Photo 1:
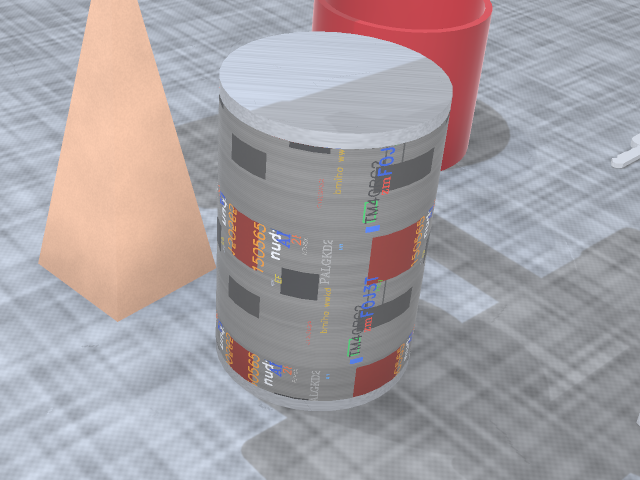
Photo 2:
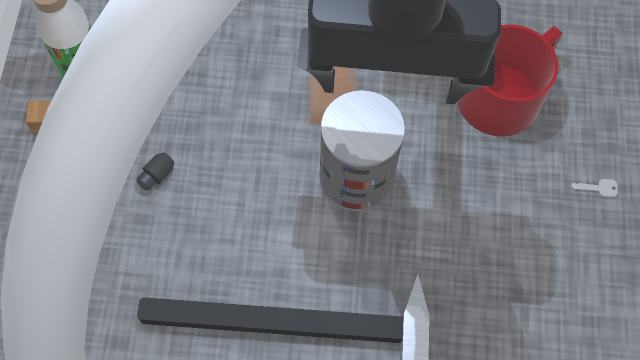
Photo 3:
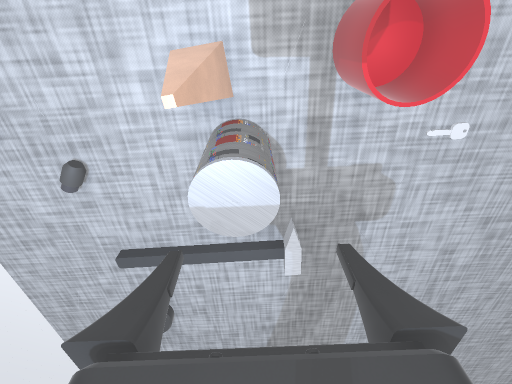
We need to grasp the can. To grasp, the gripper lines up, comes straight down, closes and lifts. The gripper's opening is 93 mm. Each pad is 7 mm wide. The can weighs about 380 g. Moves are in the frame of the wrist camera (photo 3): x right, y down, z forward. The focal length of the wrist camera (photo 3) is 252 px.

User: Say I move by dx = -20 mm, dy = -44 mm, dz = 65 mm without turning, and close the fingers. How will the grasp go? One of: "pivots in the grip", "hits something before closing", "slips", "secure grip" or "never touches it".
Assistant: secure grip
